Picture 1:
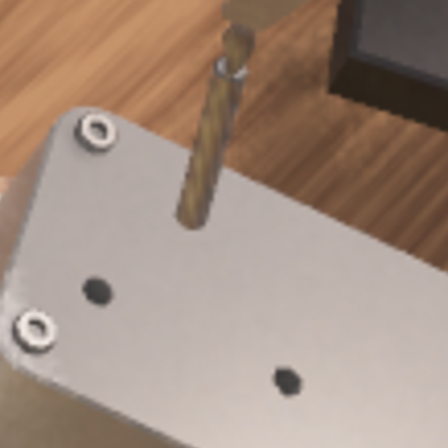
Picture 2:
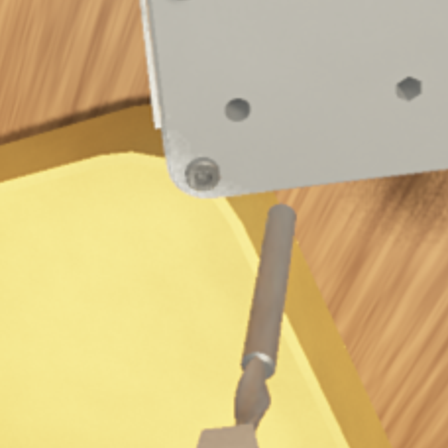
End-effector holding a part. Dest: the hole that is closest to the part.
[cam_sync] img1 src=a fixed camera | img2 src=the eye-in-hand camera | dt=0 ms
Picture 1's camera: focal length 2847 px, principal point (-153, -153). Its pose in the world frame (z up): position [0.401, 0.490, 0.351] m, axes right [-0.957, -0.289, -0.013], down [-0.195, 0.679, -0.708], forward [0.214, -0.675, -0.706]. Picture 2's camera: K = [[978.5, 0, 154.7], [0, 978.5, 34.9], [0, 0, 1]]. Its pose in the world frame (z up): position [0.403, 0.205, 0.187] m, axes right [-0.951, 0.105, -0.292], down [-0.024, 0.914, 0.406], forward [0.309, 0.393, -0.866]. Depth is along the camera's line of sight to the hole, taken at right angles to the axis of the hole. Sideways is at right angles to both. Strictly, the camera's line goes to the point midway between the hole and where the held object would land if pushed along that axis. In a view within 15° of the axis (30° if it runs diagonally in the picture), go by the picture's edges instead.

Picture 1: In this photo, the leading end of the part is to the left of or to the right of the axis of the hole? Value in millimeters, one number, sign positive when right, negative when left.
3.1

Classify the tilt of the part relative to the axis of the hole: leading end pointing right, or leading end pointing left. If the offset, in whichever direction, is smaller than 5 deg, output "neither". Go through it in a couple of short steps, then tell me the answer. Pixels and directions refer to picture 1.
Leading end at (190, 218)
30 mm back along its center line: (233, 60)
If it were straight, that would be at (302, 84)
The difference has a component of 69.1 px left
At about 9.1 px/mm, that's 69.1 / 9.1 = 7.6 mm
Its back end leans asin(7.6 / 30) = 15° that way, so its leading end points right
Answer: right

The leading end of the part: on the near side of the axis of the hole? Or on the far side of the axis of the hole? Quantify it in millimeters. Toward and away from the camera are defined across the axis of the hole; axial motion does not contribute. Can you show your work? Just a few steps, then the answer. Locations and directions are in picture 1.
Picture 1: leading end at (190, 218), hole at (97, 291)
Picture 2: leading end at (282, 214), hole at (237, 110)
Let g be the gap along the axis, d the offset away from picture 1's camera, and s the offset to the right in picture 1
s ≈ 3.1 mm
In picture 1 it looks 13.7 mm out along the axis: 0.62 g + 0.79 d - 0.01 s = 13.7
In picture 2 it looks 14.9 mm out along the axis: 0.48 g - 0.76 d + 0.43 s = 14.9
Solving: g = 24.9 mm, d = -2.1 mm
Answer: 2.1 mm to the near side

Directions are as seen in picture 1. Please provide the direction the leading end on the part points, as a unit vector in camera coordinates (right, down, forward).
[-0.07, 0.68, 0.73]

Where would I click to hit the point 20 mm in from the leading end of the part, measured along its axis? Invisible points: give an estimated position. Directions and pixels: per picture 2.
(266, 314)

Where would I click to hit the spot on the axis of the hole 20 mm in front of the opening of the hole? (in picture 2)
(258, 177)

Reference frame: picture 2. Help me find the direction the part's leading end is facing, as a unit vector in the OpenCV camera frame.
[0.21, -0.41, 0.89]

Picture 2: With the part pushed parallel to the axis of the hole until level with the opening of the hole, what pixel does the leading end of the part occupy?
(253, 125)

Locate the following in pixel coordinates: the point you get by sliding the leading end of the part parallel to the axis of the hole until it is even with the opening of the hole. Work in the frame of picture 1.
(108, 317)
